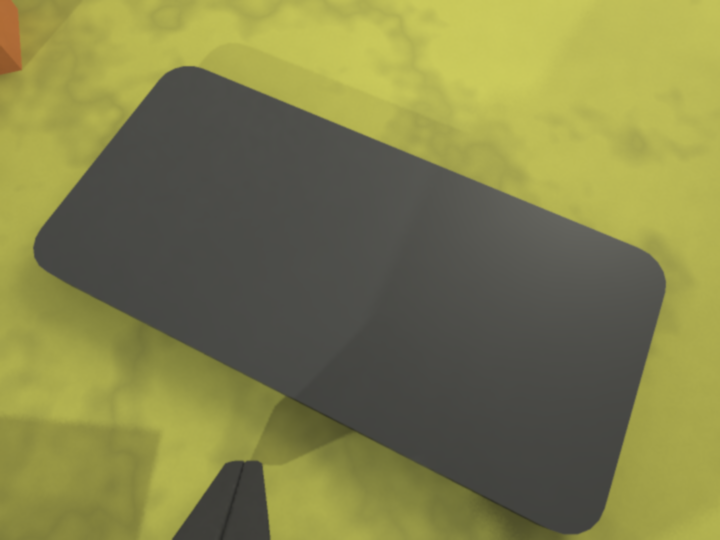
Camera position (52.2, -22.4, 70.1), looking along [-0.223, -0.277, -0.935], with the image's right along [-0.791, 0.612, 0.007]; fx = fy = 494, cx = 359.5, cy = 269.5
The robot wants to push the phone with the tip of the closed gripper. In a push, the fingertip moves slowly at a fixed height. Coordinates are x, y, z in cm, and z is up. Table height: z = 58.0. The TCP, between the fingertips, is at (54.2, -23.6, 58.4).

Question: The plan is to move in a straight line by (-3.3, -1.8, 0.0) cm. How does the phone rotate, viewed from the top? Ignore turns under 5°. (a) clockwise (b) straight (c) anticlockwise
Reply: b

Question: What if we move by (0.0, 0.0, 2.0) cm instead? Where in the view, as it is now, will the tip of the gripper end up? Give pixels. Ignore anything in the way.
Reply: (223, 473)

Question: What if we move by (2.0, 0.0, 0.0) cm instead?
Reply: (166, 535)
